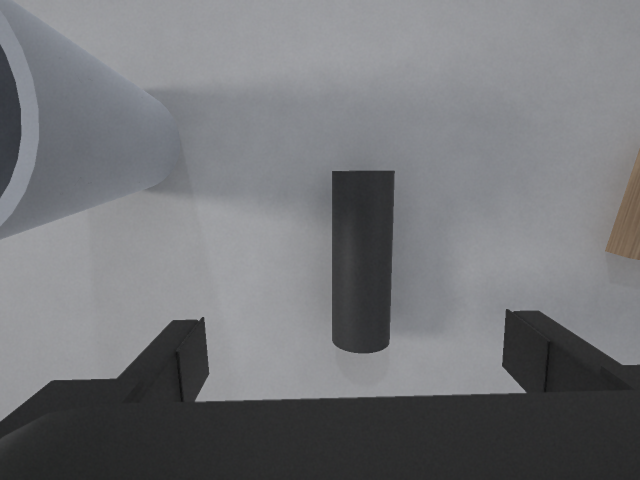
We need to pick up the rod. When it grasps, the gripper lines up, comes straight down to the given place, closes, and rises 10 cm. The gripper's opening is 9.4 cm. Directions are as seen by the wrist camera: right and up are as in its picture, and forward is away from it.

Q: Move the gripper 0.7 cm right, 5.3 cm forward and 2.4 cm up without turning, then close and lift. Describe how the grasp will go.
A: It's held firmly, and lifts cleanly.
